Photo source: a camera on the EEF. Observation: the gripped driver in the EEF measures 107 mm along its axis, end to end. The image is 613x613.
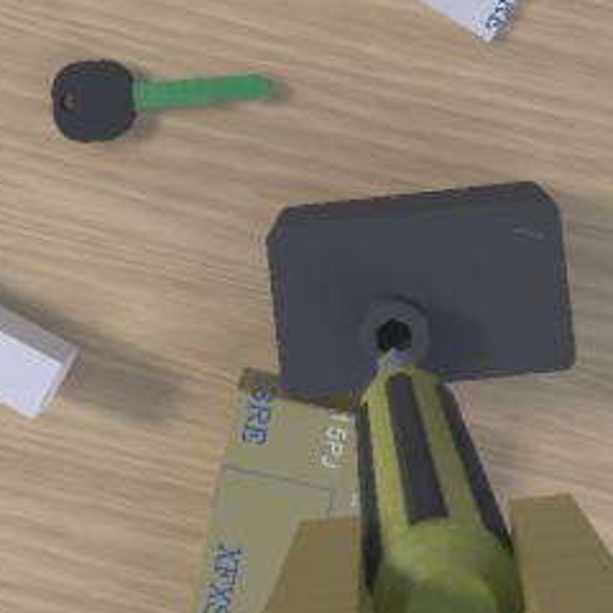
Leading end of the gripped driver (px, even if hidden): (395, 368)
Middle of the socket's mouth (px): (394, 338)
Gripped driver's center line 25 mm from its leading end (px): (403, 401)
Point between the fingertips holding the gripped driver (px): (440, 557)
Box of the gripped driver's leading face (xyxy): [379, 350, 412, 385]
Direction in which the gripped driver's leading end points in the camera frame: [-0.01, 0.09, 1.00]
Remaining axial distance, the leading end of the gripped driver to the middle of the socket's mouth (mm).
Hard to tell from nearly end-on: roughly 16 to 43 mm. A side view would help.
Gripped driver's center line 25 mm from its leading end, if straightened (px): (397, 413)
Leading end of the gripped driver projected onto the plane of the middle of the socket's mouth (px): (394, 329)
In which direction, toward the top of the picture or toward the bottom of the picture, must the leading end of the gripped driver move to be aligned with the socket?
Down
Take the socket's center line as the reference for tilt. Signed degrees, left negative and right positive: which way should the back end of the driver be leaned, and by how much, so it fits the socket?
-2°
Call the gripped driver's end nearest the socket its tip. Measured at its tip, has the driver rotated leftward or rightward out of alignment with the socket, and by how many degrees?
Leftward, 2°
